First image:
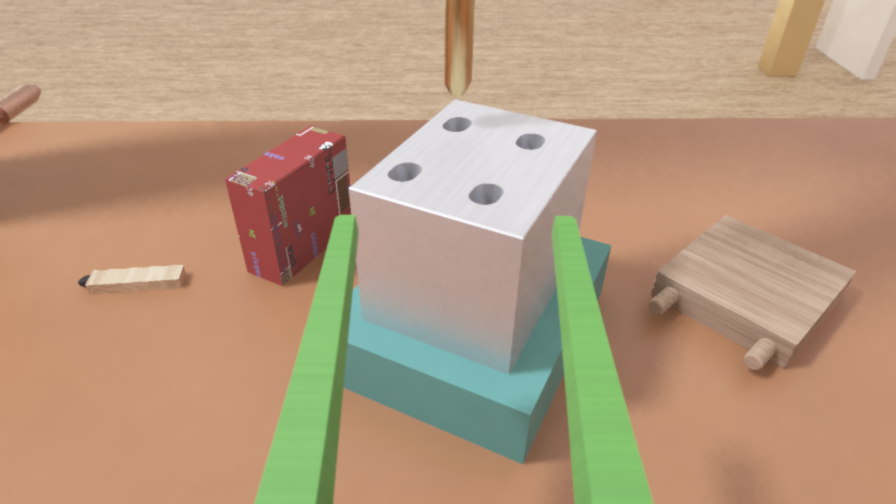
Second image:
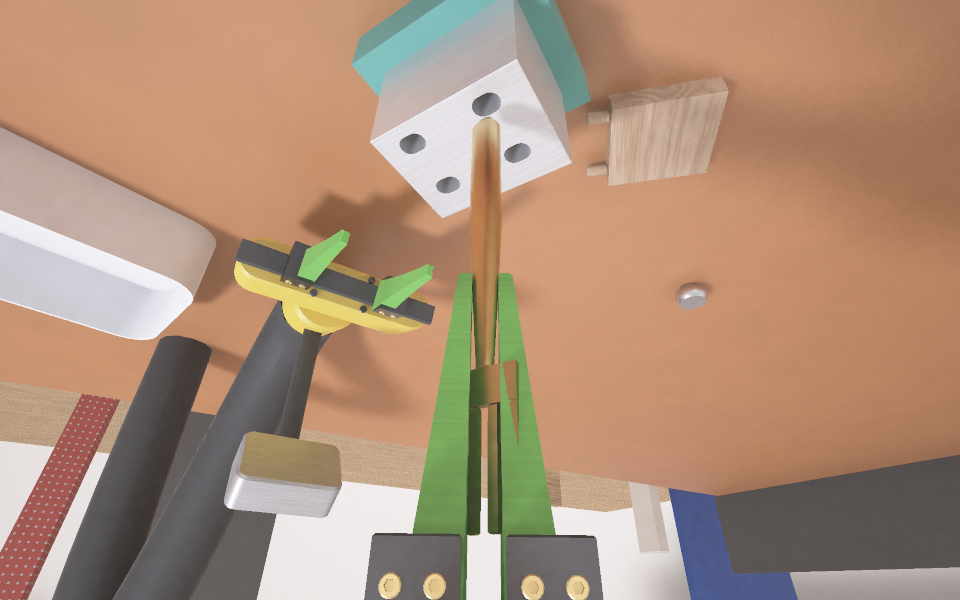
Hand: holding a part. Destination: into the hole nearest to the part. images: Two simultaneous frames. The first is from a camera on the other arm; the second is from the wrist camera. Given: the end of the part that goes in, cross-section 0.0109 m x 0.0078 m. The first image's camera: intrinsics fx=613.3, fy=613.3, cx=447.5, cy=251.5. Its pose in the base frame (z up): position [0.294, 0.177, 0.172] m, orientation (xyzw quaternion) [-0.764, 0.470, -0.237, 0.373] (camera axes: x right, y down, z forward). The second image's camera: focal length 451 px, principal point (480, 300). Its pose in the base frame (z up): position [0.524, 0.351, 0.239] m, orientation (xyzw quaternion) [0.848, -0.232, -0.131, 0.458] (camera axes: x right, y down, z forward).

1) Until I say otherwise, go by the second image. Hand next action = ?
It's lined up and straight, so push it straight in.
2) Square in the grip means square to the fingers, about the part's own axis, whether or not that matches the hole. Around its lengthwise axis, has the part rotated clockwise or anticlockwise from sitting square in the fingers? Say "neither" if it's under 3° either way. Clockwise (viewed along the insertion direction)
Anticlockwise
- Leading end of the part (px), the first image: (457, 92)
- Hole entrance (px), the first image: (457, 124)
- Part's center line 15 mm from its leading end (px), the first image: (458, 47)
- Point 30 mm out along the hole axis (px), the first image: (459, 36)
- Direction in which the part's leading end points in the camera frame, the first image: [-0.01, 0.79, 0.61]
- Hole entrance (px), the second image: (486, 104)
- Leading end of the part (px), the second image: (486, 123)
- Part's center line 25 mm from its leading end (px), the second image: (485, 168)
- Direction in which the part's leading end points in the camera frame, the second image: [0.01, -0.84, 0.55]
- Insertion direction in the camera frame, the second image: [0.01, -0.84, 0.55]
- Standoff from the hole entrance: 11.5 mm
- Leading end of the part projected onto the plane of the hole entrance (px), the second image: (486, 104)
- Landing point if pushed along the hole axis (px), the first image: (457, 124)
